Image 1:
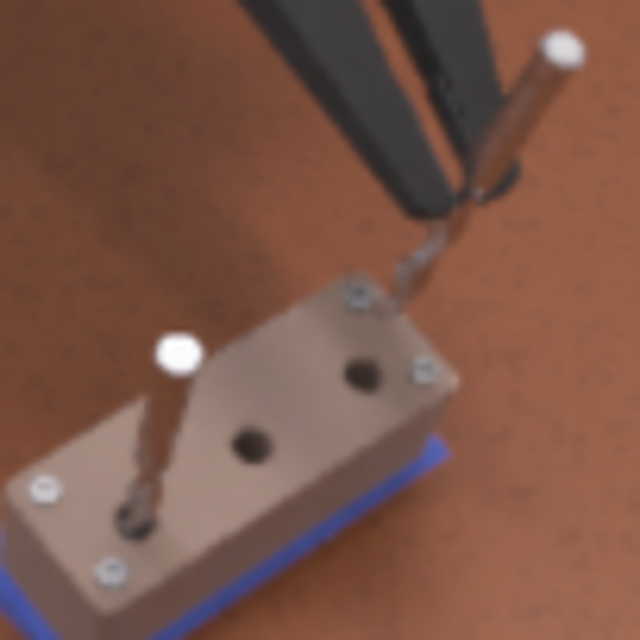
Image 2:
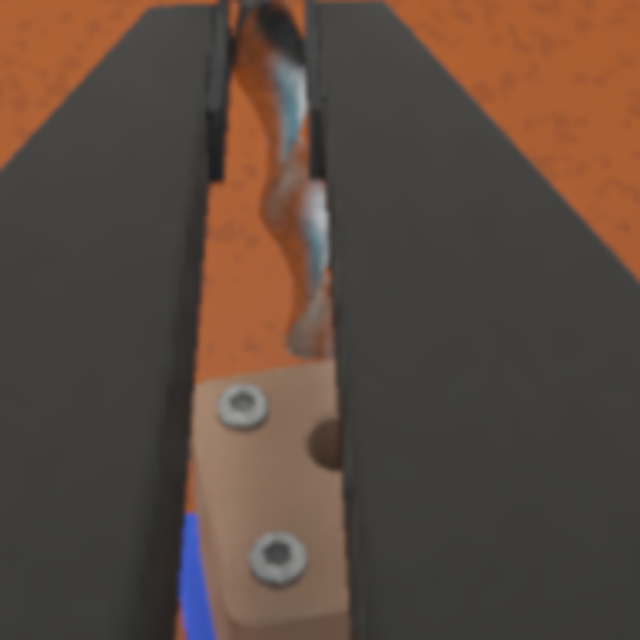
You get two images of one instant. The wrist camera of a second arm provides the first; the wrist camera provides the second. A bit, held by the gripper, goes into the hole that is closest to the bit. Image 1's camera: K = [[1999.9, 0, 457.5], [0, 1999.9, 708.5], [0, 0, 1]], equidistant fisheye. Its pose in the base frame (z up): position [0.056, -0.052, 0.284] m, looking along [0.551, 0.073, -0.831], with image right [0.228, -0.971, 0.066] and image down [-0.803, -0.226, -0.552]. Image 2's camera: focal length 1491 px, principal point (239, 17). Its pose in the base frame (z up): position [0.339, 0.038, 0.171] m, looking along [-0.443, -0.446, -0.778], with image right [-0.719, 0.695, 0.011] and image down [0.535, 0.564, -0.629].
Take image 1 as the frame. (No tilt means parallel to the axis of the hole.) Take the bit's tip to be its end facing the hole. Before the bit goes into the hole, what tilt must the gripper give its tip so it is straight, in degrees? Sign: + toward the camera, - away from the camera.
-3°

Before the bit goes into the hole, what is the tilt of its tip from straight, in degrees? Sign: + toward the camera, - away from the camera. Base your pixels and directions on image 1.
+3°

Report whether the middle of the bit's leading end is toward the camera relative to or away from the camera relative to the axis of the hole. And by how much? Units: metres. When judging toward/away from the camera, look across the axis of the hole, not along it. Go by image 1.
Away, 0.0034 m

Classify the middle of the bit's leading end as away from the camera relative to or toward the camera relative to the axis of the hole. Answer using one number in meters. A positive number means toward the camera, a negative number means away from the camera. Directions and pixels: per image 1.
-0.0034

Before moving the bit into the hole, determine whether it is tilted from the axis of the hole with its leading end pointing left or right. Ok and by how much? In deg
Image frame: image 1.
Left, 6°

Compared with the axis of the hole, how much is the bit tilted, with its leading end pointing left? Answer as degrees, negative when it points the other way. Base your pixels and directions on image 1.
+6
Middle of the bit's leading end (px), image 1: (388, 309)
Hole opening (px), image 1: (364, 375)
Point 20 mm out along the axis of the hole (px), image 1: (390, 315)
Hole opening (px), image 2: (340, 441)
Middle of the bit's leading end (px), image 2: (319, 348)
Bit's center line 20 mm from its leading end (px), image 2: (289, 179)
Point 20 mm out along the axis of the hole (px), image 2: (340, 299)
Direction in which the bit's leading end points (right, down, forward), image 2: [0.15, 0.84, 0.53]
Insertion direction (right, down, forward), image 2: [0.04, 0.82, 0.57]
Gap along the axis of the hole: 0.0165 m
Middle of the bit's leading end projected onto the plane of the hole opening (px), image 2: (320, 464)
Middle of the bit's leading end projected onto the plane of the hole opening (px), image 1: (367, 358)
